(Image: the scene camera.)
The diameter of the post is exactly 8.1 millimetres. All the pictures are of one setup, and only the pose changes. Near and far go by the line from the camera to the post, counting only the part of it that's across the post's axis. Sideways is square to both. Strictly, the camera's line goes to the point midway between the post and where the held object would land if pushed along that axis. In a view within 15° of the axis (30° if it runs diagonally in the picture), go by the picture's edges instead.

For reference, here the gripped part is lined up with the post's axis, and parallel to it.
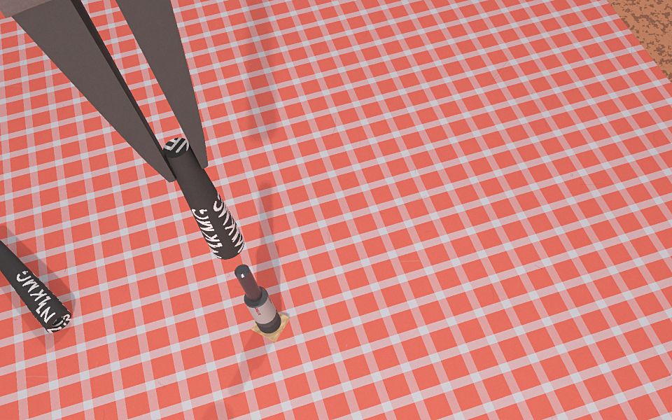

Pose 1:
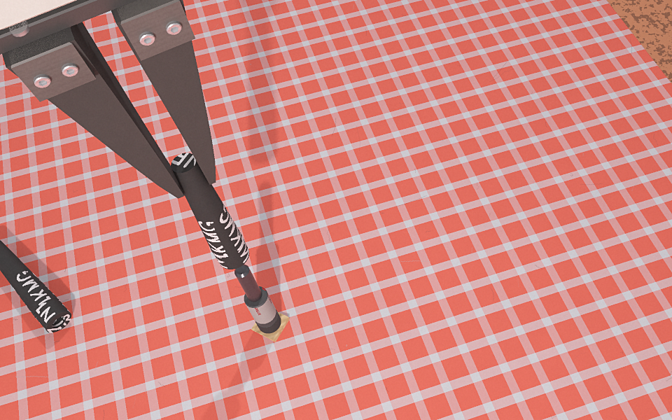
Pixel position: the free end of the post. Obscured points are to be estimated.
[241, 269]
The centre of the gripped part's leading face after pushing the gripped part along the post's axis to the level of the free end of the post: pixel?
[241, 269]
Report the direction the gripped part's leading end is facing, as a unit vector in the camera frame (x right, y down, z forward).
[0.16, 0.58, 0.80]
